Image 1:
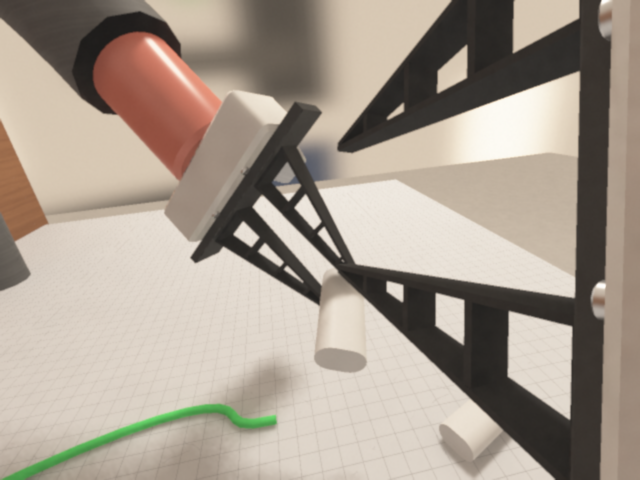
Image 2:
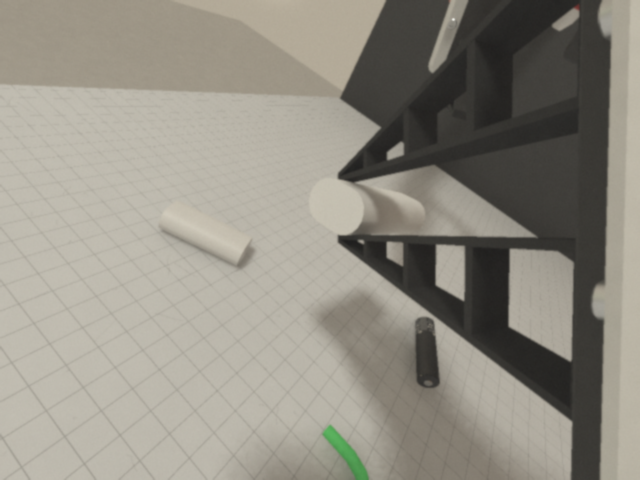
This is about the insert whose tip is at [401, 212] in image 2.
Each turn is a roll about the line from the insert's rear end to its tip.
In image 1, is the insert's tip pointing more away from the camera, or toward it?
Toward
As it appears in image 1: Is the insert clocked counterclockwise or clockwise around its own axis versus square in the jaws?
Counterclockwise
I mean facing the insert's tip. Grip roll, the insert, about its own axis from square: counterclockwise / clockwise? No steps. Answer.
Counterclockwise
